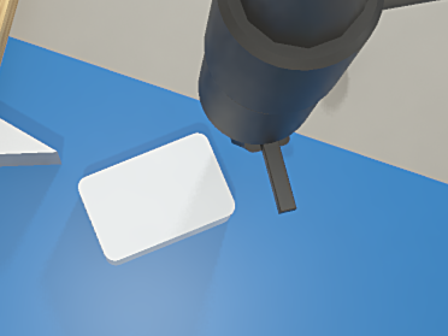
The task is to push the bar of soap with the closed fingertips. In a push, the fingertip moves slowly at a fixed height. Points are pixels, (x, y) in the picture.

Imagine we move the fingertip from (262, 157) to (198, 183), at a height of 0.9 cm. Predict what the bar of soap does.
It slides along with almost no turn.
